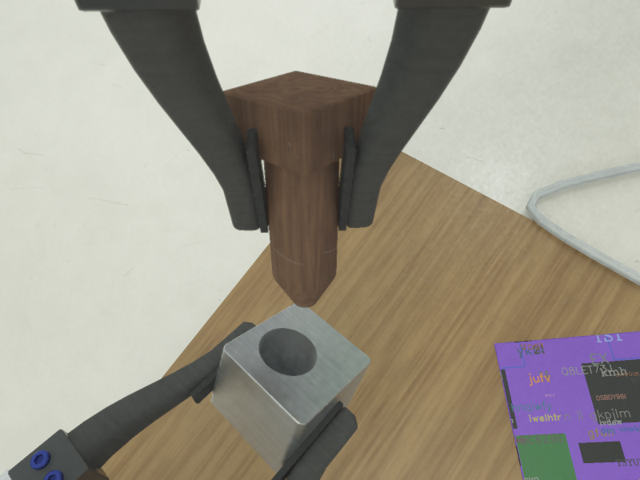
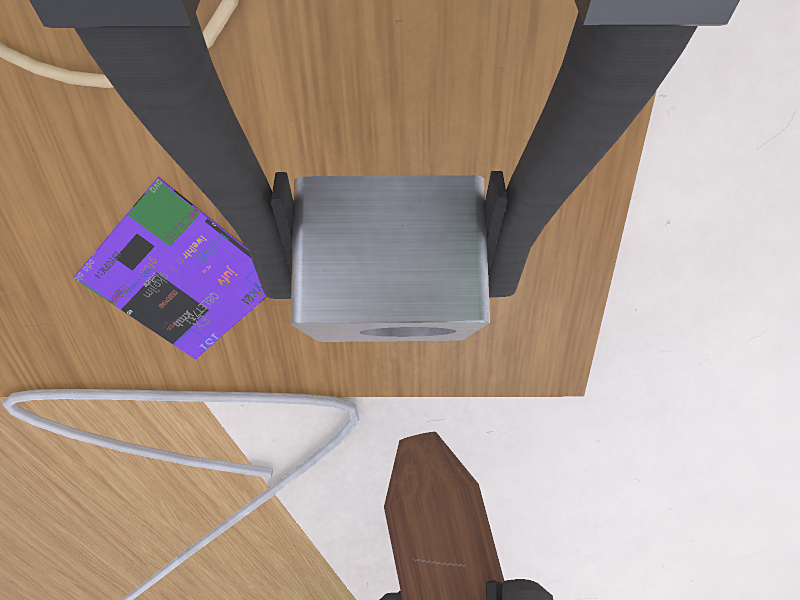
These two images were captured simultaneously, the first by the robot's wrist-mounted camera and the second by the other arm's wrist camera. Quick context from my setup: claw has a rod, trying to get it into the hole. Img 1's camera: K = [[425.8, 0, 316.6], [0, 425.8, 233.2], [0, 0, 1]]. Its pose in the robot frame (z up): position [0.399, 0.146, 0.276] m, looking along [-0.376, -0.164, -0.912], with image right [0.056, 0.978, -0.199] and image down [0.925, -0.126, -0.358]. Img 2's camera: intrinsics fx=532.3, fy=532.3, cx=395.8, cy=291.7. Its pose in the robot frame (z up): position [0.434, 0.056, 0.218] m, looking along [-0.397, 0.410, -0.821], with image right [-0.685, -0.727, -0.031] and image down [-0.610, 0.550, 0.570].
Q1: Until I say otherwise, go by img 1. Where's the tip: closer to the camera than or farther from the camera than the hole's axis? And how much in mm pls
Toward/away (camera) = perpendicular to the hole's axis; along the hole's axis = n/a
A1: 2.8 mm farther
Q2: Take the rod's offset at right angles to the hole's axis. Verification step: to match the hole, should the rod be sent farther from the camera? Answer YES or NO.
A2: NO
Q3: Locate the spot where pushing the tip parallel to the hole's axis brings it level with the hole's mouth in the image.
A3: [288, 344]
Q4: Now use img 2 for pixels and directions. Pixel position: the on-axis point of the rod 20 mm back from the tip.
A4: [440, 536]
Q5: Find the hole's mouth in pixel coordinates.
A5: [407, 332]
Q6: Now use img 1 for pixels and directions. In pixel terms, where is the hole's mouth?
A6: [288, 350]
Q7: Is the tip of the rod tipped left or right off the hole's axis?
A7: right
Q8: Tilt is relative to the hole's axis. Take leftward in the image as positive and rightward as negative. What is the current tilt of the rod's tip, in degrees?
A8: -16°
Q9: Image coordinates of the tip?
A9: [305, 299]
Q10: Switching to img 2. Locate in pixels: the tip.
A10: [417, 436]
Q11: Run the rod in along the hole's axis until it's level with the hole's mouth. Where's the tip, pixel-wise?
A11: [416, 333]
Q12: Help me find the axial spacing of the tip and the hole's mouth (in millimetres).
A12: 22.2
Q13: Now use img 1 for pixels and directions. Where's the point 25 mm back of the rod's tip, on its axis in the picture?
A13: [303, 236]
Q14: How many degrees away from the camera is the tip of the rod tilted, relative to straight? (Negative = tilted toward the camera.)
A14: 5°
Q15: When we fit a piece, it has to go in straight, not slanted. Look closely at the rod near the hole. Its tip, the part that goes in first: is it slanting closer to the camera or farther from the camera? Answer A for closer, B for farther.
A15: B
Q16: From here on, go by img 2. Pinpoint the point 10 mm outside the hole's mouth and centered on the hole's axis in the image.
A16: [408, 378]
